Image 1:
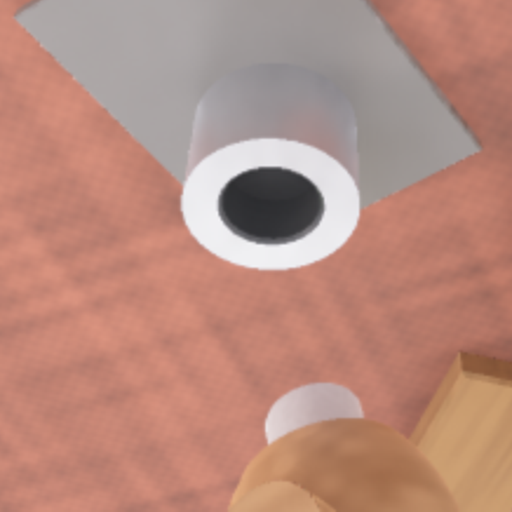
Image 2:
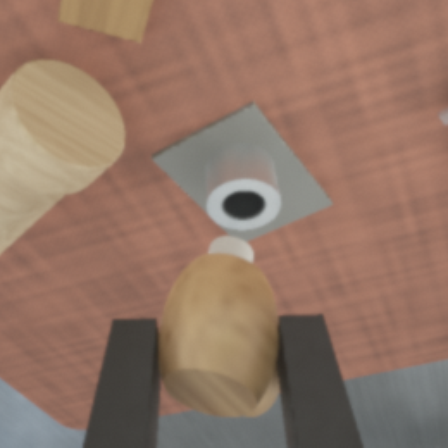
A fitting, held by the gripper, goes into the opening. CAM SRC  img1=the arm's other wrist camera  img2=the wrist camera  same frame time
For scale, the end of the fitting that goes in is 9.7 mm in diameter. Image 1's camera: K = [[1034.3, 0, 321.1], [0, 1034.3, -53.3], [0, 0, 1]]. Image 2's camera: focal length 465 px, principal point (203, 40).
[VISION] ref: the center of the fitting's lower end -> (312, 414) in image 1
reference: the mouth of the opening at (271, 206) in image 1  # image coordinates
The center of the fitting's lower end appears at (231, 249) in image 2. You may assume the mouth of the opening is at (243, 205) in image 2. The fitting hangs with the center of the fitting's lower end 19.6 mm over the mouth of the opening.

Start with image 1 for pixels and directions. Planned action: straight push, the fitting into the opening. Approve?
Not yet. Tilt the fitting's tail end 11° left, pivoting on its tip. Shift the fitting 5.0 mm left and 8.8 mm to the near side. Then guide it straight in.
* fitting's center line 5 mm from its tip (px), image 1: (322, 459)
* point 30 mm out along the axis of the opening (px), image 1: (257, 456)
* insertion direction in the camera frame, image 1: [0.00, -0.51, 0.86]
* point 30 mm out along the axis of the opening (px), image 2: (255, 320)
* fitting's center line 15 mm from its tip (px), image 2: (221, 317)
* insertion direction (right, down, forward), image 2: [-0.01, -0.51, 0.86]
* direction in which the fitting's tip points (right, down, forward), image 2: [0.19, -0.51, 0.84]
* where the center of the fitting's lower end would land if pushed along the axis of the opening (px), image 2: (227, 182)
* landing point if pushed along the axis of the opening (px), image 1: (313, 263)
